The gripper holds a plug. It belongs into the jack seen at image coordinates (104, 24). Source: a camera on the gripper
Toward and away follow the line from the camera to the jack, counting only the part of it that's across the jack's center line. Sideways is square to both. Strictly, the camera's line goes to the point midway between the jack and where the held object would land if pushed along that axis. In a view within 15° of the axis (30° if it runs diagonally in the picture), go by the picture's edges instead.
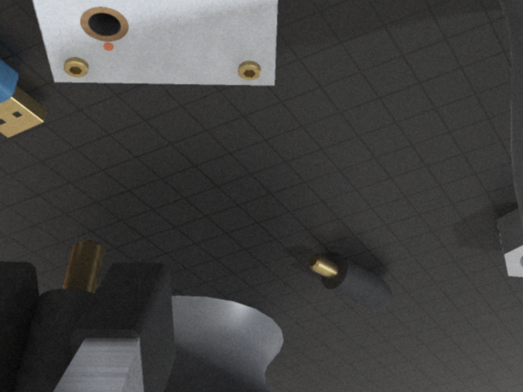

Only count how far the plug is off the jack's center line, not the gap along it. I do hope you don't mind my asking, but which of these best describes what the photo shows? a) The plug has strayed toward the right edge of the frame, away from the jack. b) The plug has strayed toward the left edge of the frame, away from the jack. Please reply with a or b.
a

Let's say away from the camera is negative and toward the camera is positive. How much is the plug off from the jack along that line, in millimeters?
-12 mm

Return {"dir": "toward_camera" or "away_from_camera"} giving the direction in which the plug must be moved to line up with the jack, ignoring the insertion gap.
{"dir": "toward_camera"}

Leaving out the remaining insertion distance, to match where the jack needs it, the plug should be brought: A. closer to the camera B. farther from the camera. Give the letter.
A

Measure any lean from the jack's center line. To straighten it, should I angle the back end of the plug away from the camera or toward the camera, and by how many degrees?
Toward the camera, 5 degrees

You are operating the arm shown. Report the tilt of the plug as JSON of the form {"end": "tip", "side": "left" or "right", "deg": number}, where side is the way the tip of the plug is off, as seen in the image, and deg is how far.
{"end": "tip", "side": "right", "deg": 3}

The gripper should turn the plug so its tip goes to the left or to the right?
So the tip goes to the left.
